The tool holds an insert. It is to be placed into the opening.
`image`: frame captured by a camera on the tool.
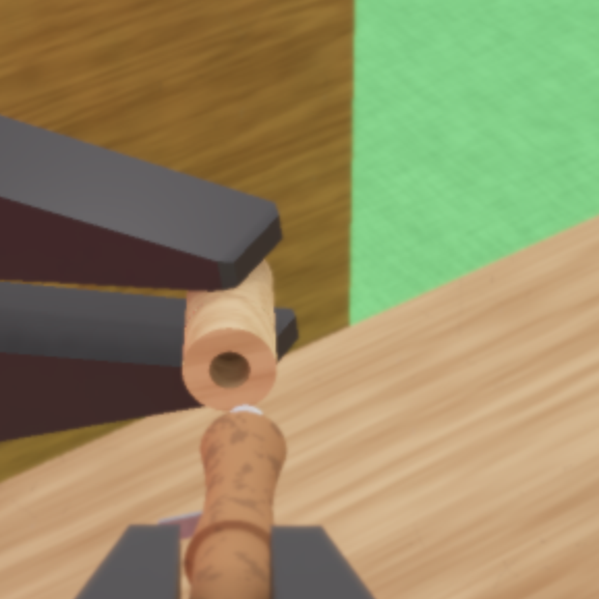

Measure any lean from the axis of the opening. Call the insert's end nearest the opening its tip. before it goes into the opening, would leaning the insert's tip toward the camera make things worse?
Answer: no
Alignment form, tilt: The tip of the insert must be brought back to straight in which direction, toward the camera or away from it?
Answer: The tip must be brought back 6° toward the camera.
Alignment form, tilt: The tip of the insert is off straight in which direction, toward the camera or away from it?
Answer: The tip is off straight by 6° away from the camera.
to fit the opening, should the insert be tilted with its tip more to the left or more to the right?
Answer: left
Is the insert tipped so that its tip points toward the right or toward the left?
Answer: Its tip points toward the right.
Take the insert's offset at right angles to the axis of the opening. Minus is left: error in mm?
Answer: 1.7 mm
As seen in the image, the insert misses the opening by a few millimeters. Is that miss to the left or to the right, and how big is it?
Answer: To the right, 1.7 mm
